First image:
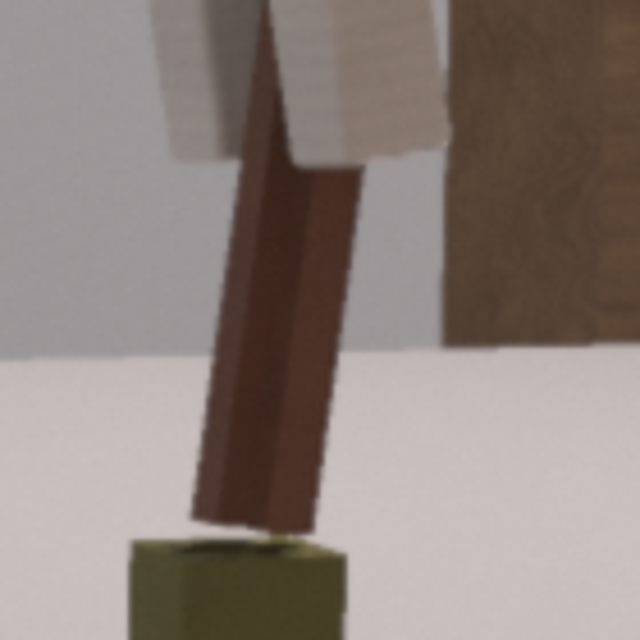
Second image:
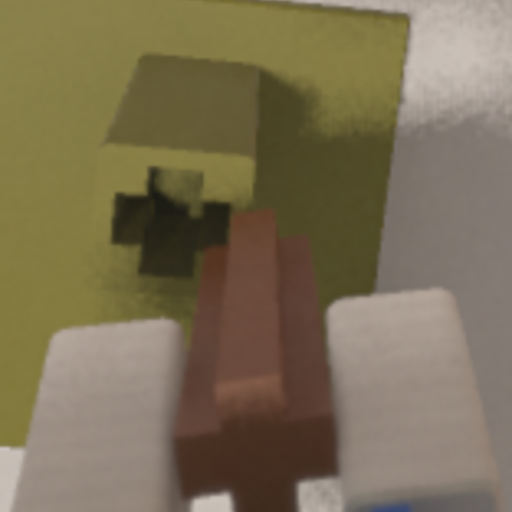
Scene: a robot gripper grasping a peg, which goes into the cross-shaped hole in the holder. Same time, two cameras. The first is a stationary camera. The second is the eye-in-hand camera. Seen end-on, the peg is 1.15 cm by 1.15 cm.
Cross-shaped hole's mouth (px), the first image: (237, 547)
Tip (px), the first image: (251, 527)
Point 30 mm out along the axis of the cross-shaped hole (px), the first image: (244, 247)
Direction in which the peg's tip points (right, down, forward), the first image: [-0.13, 0.99, -0.07]
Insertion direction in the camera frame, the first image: [-0.02, 1.00, -0.02]
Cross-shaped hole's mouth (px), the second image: (170, 223)
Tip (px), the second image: (259, 260)
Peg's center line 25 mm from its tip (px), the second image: (259, 328)
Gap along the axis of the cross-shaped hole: 3 mm
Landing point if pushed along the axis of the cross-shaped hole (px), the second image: (260, 250)
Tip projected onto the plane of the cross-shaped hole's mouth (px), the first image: (251, 560)
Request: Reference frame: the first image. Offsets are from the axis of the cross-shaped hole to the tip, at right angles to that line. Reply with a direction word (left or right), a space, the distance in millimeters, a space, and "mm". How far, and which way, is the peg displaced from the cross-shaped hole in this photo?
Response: right 1 mm
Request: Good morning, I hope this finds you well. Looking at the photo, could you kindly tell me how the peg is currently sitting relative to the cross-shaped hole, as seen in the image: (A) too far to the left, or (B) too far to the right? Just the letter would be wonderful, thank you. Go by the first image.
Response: B
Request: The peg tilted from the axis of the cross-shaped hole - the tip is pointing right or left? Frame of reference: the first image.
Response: Left
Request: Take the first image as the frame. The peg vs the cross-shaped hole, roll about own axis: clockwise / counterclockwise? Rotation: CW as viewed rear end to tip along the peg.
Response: Counterclockwise
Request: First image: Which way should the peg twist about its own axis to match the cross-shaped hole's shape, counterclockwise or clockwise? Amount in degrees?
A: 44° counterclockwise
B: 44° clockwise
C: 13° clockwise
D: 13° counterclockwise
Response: C
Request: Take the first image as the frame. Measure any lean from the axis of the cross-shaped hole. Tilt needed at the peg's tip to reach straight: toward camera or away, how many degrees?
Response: Away, 3°
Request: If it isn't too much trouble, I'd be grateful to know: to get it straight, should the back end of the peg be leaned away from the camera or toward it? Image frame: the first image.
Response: Toward
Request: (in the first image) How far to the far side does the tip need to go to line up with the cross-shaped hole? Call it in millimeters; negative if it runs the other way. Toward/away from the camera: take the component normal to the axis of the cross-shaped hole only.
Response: +11
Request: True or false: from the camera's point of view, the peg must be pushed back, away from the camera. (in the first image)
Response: True
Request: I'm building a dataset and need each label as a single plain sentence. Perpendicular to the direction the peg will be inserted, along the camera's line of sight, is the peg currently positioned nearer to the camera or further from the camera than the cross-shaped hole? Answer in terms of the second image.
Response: It is positioned further from the camera.
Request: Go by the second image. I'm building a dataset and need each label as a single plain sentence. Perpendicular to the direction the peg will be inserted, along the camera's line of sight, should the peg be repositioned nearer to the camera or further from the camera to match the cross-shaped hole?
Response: It should be repositioned nearer to the camera.
